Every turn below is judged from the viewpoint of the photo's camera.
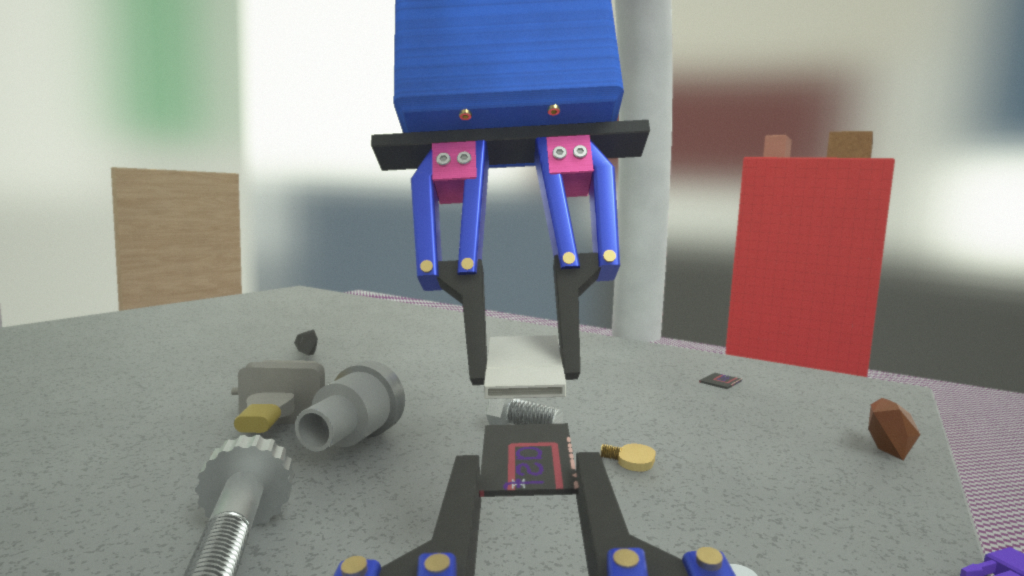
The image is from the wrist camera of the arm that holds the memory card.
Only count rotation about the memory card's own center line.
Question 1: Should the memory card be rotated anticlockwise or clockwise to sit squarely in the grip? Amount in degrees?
0°
